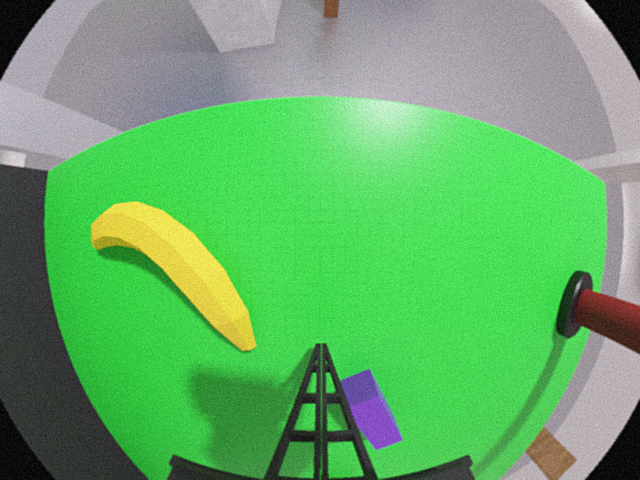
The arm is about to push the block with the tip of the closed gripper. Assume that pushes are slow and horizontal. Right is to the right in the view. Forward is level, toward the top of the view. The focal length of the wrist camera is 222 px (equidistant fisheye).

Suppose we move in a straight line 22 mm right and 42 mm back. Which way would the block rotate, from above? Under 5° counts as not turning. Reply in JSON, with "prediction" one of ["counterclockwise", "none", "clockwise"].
{"prediction": "none"}

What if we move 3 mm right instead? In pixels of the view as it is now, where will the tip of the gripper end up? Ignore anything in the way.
(325, 345)

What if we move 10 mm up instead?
(321, 353)
